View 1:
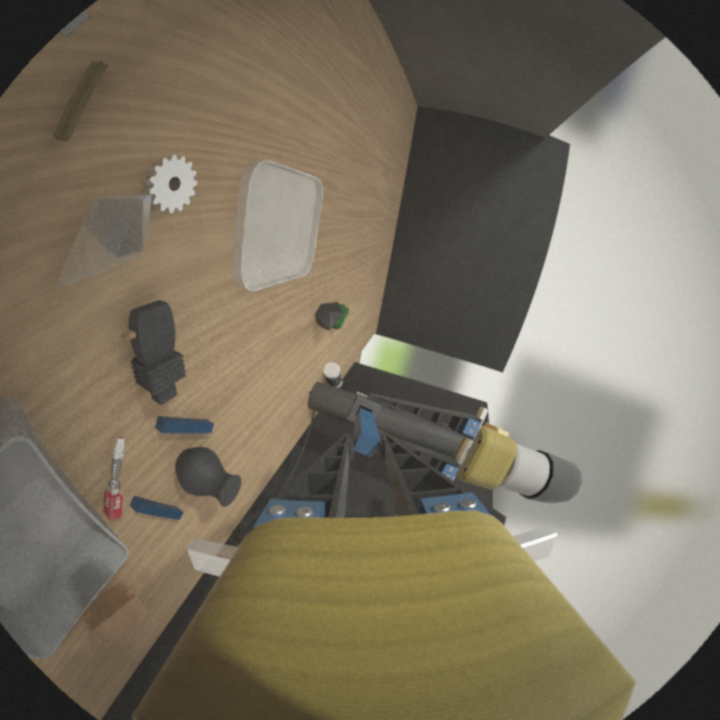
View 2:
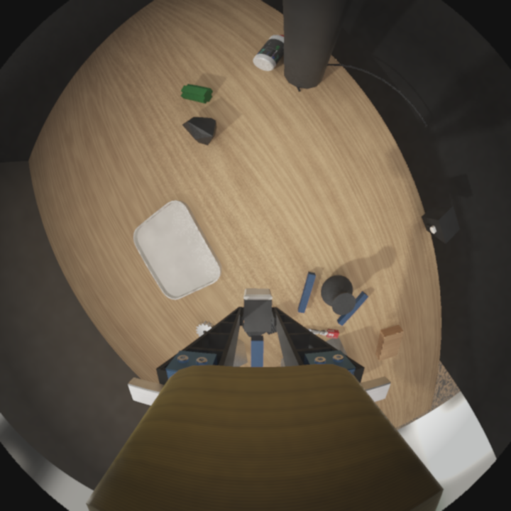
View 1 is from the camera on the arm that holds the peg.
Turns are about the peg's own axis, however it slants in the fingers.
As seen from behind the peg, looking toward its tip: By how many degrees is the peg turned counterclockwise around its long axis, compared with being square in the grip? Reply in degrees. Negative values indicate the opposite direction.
-25.4
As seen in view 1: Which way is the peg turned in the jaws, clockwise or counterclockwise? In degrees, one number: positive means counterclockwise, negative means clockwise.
-25.4
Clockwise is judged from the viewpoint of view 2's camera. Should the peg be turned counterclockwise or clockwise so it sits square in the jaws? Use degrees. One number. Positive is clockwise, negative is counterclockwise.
25.4
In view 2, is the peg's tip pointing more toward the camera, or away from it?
Toward
